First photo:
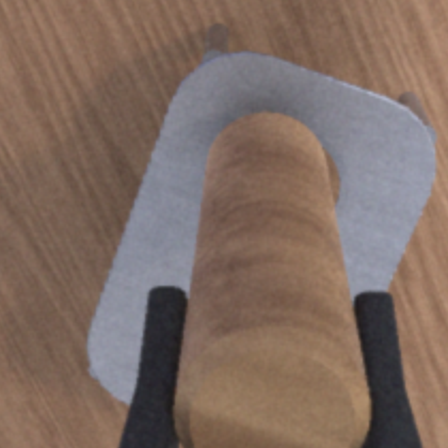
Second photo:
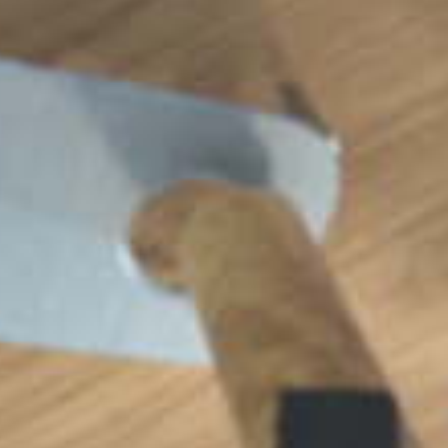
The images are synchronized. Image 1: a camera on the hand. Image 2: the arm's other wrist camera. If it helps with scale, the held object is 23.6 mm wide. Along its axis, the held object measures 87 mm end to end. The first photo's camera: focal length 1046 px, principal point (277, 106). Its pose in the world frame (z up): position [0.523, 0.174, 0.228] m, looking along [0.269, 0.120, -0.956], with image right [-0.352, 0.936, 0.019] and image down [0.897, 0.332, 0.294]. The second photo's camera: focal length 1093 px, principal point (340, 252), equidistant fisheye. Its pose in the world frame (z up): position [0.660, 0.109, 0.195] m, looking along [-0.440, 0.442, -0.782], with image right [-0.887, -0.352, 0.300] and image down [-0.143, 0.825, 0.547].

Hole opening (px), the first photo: (281, 188)
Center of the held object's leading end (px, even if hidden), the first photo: (266, 166)
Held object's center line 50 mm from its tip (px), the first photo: (269, 280)
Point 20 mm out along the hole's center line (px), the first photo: (284, 227)
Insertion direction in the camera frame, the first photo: [-0.02, -0.29, 0.96]
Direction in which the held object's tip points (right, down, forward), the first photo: [-0.02, -0.29, 0.96]
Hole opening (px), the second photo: (192, 238)
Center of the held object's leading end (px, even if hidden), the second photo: (239, 237)
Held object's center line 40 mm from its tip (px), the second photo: (299, 377)
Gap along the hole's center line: 6.8 mm
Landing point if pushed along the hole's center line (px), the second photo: (231, 217)
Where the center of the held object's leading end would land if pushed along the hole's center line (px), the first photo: (265, 154)
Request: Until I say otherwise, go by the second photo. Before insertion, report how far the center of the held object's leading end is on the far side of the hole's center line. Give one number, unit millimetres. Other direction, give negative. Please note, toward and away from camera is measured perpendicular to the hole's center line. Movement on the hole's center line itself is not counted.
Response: -1.3
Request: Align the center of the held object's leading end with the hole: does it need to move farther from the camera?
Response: Yes
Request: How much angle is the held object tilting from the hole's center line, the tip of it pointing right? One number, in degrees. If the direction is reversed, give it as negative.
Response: 0
